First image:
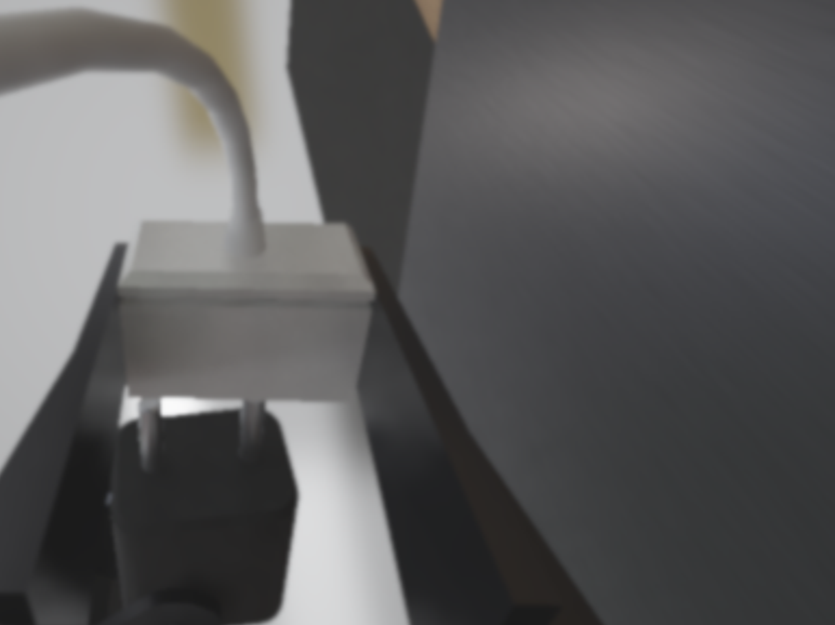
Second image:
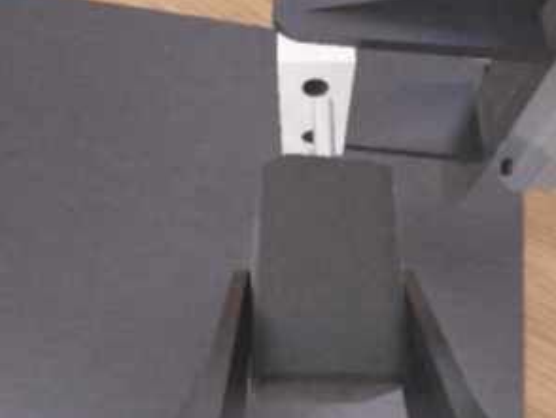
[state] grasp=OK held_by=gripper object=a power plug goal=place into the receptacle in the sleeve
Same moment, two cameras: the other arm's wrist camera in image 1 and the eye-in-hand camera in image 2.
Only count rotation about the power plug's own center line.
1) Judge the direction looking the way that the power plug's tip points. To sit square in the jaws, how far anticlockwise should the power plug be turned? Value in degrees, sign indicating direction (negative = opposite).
+8
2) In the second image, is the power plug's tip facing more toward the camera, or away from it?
Away
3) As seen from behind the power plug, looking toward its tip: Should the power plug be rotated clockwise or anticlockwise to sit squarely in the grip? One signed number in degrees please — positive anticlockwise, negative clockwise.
+8
